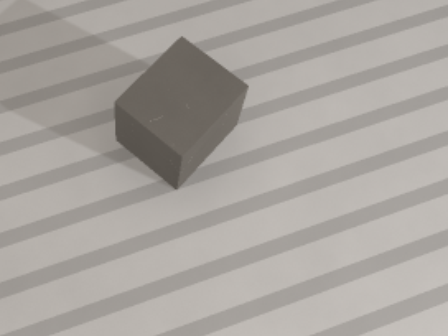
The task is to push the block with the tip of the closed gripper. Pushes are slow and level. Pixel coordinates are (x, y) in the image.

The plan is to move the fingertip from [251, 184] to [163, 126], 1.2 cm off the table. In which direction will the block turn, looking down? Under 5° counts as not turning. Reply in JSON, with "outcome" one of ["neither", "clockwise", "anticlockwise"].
{"outcome": "clockwise"}
